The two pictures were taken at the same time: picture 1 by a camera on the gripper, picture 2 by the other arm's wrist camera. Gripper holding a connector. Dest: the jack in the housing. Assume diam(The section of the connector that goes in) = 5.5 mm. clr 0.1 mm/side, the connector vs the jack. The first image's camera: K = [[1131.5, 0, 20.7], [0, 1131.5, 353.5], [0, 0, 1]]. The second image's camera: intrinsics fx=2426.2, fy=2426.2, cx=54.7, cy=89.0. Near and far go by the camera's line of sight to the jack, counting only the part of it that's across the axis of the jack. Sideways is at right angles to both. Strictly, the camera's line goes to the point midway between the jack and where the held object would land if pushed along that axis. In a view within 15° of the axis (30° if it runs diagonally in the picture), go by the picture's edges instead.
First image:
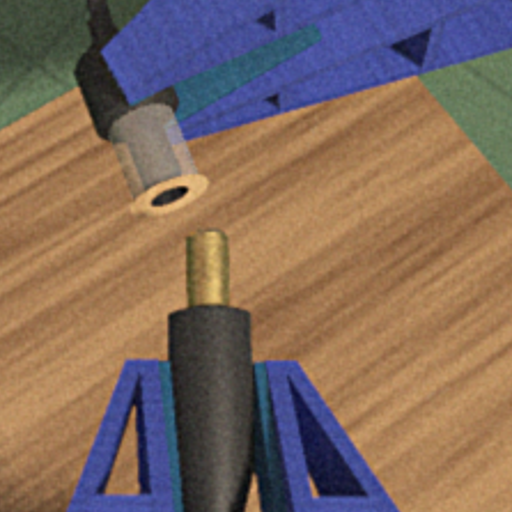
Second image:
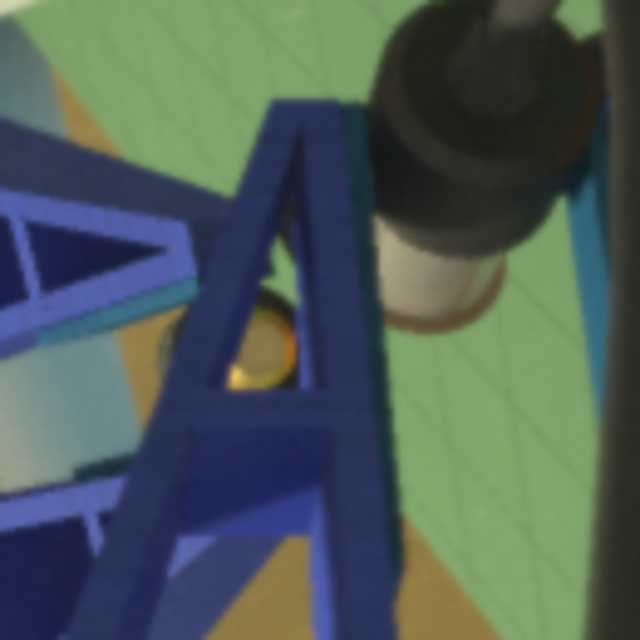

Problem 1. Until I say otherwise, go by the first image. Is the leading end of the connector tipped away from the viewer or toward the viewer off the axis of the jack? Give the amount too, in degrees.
toward, 1°
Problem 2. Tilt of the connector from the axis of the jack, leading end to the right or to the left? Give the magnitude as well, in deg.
right, 20°
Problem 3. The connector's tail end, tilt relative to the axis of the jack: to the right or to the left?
left
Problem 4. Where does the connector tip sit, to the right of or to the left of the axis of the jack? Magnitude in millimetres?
right, 2.8 mm
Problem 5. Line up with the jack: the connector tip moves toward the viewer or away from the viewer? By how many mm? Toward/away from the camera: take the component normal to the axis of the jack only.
away, 9.5 mm
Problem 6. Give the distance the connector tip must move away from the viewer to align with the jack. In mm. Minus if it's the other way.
+9.5
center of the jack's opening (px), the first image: (169, 196)
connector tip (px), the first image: (206, 232)
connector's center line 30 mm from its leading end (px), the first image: (212, 464)
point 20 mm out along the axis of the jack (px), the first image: (221, 324)
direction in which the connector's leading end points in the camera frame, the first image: [0.01, -0.98, 0.19]
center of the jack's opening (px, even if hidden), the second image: (419, 253)
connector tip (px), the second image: (257, 348)
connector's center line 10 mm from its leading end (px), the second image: (244, 353)
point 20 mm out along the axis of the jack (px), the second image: (373, 366)
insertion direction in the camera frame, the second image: [0.04, -0.47, -0.88]
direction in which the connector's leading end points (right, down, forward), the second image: [0.01, -0.15, -0.99]
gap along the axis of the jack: 10.3 mm
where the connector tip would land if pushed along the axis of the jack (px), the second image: (274, 287)
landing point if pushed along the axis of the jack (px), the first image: (178, 163)
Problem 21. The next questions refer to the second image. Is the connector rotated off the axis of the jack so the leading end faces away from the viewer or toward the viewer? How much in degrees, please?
toward, 19°
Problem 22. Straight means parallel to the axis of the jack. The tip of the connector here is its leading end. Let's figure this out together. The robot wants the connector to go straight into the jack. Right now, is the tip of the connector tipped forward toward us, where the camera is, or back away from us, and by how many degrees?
Forward toward us, 19 degrees.
